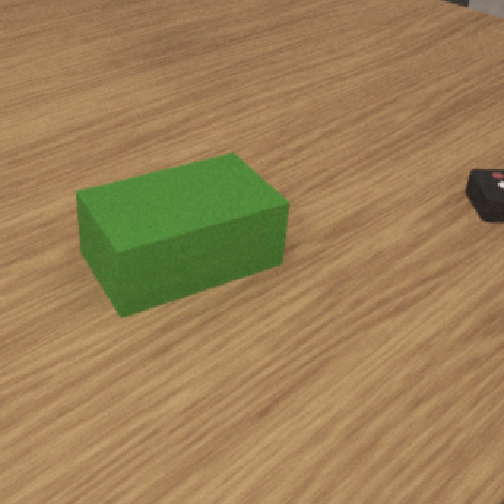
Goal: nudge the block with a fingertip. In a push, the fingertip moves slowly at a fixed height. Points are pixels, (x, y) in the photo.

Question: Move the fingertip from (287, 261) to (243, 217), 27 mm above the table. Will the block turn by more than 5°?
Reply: Yes
